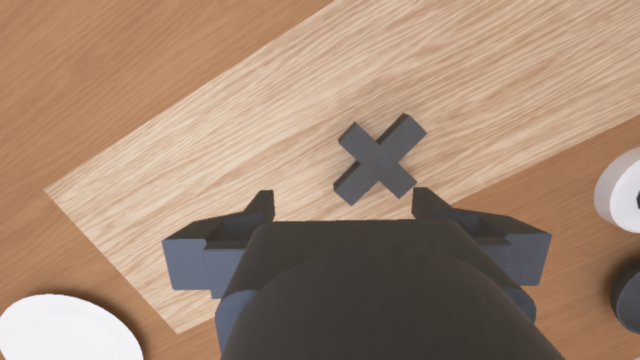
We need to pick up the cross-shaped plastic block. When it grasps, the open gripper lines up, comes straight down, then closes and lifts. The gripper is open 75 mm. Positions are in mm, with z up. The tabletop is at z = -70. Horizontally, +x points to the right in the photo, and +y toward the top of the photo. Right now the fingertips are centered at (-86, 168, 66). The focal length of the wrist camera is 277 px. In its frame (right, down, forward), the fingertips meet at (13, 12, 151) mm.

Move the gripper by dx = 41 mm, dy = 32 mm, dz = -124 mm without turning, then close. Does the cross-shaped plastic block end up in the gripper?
No.

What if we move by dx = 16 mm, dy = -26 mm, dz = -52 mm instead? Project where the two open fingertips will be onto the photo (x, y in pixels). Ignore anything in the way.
(308, 208) and (408, 206)
